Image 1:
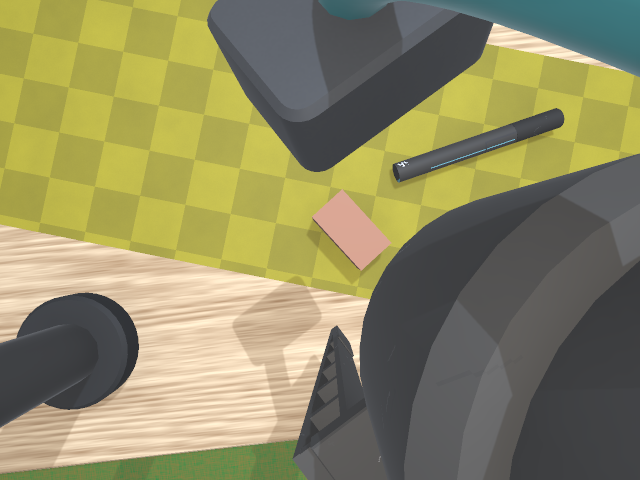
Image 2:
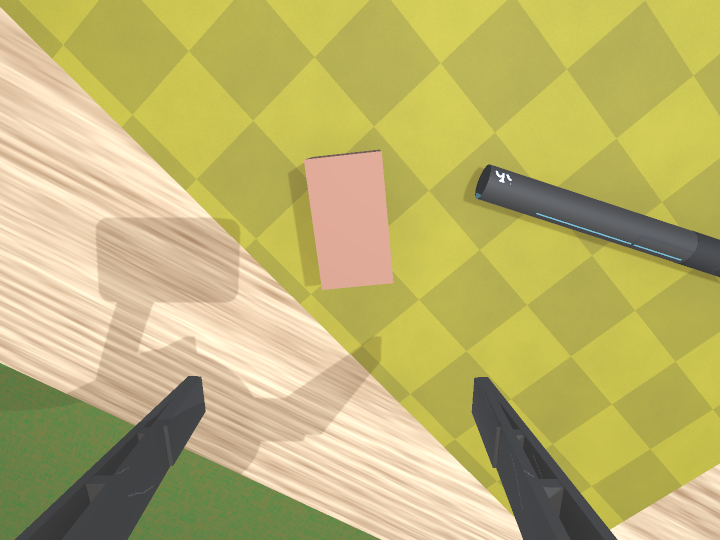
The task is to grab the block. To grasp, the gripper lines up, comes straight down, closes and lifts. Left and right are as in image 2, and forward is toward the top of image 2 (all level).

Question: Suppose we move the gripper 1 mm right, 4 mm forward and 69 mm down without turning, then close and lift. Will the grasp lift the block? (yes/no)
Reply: no

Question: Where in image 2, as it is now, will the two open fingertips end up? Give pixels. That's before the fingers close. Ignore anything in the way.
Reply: (256, 305) and (440, 305)

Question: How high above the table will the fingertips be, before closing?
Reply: 15 mm
